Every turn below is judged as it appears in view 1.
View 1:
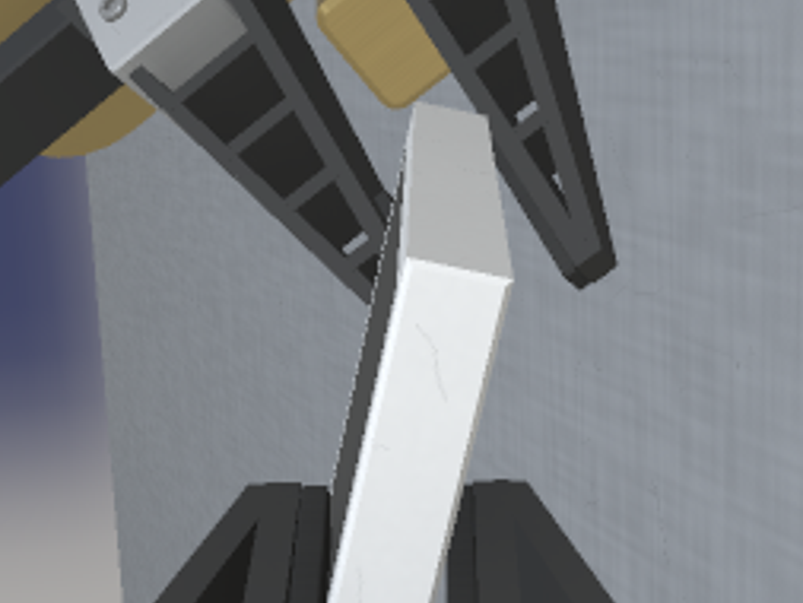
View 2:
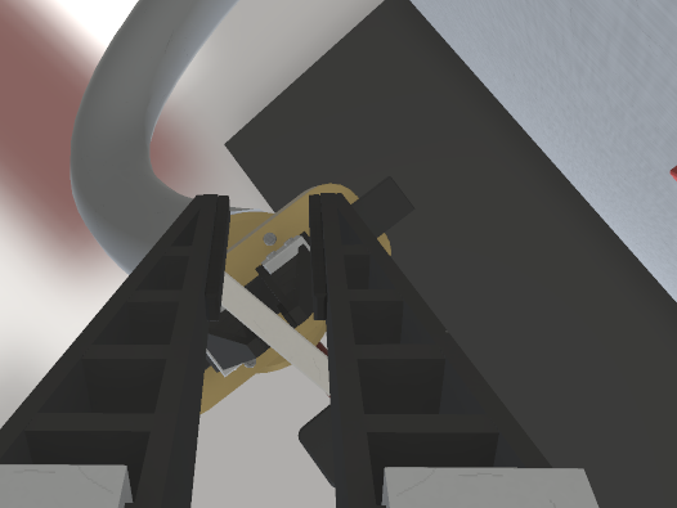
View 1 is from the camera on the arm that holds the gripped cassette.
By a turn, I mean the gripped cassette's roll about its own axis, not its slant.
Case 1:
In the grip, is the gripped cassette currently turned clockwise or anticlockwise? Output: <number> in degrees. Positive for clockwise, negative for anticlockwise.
13
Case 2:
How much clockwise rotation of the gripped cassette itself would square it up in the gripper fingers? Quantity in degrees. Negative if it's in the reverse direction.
-13
